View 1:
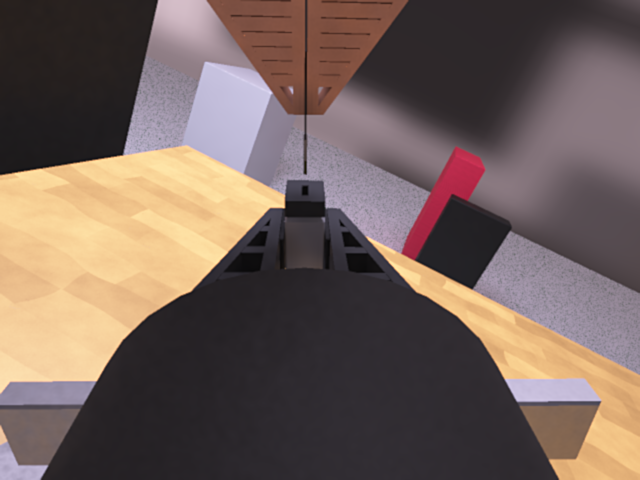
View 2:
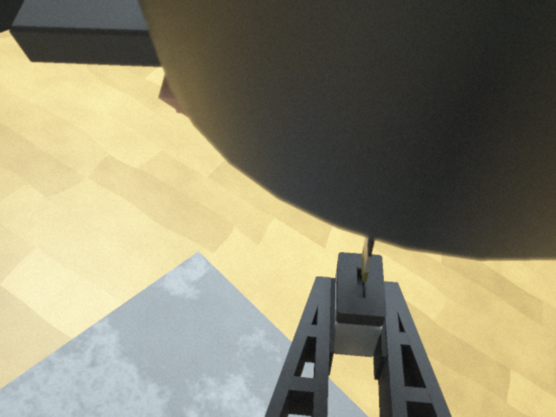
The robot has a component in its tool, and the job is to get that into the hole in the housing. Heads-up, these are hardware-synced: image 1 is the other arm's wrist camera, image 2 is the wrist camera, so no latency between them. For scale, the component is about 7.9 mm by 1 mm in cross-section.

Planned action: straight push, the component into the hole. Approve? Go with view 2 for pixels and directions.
Yes. It's lined up and straight, so slide it straight in.
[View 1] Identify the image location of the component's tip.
(305, 170)
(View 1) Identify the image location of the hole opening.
(305, 190)
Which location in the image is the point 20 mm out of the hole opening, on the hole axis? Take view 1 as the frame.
(305, 122)
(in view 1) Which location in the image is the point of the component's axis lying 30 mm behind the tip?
(305, 61)
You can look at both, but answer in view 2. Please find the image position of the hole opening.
(360, 282)
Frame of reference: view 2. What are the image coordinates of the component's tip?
(363, 268)
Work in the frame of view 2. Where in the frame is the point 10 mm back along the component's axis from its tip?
(369, 243)
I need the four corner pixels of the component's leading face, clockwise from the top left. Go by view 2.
(361, 255), (365, 255), (366, 282), (362, 281)
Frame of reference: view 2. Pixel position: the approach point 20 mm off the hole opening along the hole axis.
(371, 232)
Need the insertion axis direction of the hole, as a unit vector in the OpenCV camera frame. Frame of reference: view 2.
[0.01, 0.68, 0.74]
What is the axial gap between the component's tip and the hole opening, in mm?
6.1 mm
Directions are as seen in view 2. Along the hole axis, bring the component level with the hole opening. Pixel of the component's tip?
(360, 282)
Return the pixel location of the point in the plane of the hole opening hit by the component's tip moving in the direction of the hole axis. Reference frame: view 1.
(305, 190)
